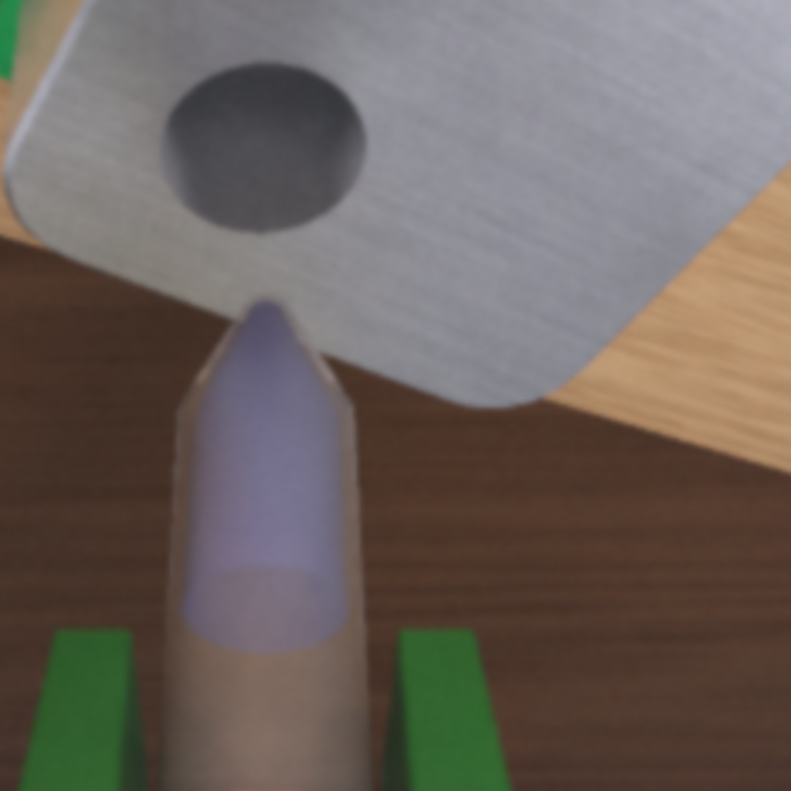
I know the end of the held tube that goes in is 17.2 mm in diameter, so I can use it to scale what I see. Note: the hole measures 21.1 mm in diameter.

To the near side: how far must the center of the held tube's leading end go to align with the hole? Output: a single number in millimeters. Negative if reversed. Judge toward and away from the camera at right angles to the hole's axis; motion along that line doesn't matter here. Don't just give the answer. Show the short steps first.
Tip at (266, 307), hole at (263, 152)
Gap along the axis ≈ 8.2 mm
Pushed straight in, it lands at (261, 256)
Its miss has a component of 103.2 px to the far side
Scale that way ≈ 7.51 px/mm
Offset = 103.2 / 7.51 = 13.7 mm
Answer: +13.7

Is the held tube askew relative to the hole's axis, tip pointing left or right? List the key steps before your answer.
Tip at (266, 307)
50 mm back along its center line: (265, 743)
If it were straight, that would be at (305, 726)
The difference has a component of 42.4 px left
At about 12.28 px/mm, that's 42.4 / 12.28 = 3.5 mm
Its back end leans asin(3.5 / 50) = 4° that way, so its tip points right
Answer: right

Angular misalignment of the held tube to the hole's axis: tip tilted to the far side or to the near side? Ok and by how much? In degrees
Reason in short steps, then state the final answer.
If it were straight, the held tube would be seen about 43° from end-on
It's seen about 46° from end-on
Its back end leans 46 - 43 = 3° to the far side, so its tip points to the near side
Answer: near side, 3°

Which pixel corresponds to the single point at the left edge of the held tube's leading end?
(245, 308)

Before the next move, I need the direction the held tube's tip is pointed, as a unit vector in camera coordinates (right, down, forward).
[0.00, -0.77, 0.64]
